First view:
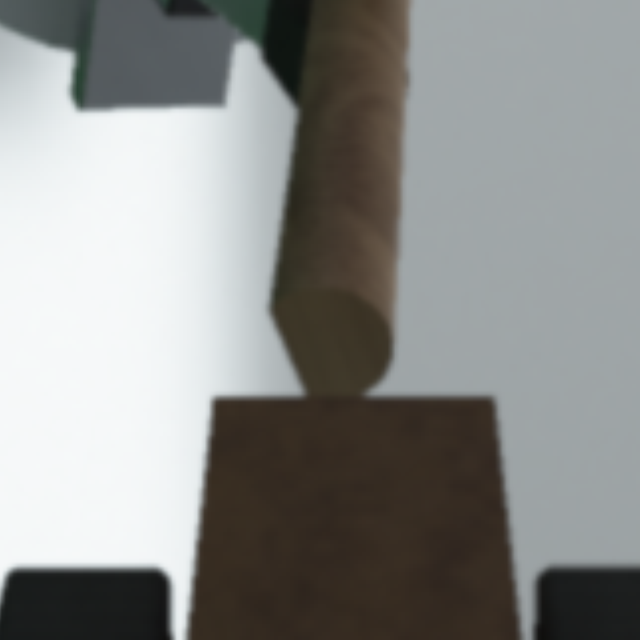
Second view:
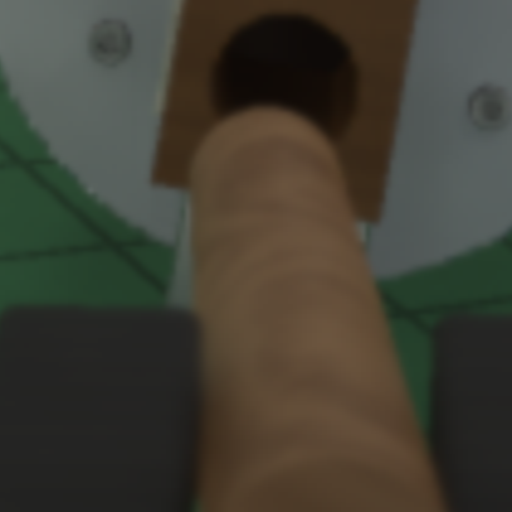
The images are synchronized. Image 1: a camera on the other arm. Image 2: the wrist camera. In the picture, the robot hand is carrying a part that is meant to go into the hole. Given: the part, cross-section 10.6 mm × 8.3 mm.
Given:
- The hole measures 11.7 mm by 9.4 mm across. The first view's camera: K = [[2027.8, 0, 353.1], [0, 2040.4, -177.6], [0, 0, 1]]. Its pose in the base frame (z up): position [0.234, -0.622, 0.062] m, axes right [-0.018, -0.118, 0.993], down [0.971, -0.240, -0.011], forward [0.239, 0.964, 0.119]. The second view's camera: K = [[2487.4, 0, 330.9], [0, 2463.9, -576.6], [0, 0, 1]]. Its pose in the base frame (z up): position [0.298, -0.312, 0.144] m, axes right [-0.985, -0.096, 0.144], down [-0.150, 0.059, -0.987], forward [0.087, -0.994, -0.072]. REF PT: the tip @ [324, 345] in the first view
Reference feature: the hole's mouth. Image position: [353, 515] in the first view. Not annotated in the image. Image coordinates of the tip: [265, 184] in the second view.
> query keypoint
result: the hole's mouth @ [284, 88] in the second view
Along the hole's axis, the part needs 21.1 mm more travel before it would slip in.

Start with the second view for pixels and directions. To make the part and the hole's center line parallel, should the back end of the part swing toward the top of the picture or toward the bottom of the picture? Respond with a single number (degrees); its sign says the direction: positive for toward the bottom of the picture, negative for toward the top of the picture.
2

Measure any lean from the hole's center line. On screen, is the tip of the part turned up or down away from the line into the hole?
down

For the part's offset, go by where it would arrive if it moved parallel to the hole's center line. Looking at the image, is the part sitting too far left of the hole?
Yes

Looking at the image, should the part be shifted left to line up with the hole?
No

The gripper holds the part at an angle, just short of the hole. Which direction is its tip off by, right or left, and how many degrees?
Left, 4 degrees

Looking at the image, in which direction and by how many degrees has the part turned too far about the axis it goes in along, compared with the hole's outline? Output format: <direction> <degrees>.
clockwise 20

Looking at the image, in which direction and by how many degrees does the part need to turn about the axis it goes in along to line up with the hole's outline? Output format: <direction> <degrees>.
counterclockwise 20

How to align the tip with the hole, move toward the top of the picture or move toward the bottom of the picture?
Up

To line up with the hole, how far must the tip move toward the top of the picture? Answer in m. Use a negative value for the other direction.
0.0021
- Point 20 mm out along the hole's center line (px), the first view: [353, 346]
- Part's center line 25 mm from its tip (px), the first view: [342, 172]
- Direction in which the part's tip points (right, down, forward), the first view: [-0.05, 0.37, -0.93]
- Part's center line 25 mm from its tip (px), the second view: [280, 277]
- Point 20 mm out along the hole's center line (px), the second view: [279, 151]
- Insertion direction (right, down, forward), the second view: [0.00, 0.05, 1.00]
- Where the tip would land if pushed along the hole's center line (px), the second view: [272, 115]
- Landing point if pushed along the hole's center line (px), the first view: [320, 523]

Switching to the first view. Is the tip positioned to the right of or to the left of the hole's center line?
Left

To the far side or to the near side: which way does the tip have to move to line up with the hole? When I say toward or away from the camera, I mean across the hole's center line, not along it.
Near side
